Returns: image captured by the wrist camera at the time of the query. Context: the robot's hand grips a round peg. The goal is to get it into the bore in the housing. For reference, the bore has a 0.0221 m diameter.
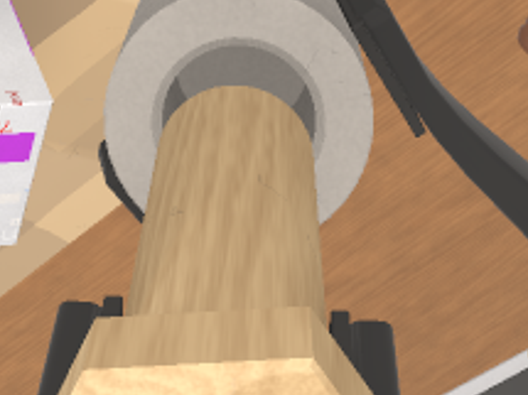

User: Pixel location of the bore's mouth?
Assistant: (238, 124)
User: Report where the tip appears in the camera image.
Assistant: (235, 161)
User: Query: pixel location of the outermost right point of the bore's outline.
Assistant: (315, 130)
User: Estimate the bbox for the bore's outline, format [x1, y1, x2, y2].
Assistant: [161, 47, 315, 198]
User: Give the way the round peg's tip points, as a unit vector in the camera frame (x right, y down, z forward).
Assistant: [0.00, -0.48, 0.88]
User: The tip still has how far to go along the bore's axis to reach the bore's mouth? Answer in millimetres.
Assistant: 11.1 mm
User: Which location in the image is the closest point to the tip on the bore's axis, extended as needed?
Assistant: (237, 146)
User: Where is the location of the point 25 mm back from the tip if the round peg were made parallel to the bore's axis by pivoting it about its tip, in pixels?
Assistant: (231, 222)
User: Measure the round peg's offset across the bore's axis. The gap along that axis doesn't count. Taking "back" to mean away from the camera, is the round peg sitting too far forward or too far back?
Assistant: too far back
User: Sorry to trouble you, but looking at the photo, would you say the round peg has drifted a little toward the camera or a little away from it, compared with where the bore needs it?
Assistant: away
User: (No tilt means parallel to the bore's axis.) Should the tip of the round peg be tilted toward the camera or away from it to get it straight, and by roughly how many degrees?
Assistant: Away from the camera, 2.8°
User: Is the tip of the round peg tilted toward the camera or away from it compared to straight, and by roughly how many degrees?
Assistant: Toward the camera, 2.8°
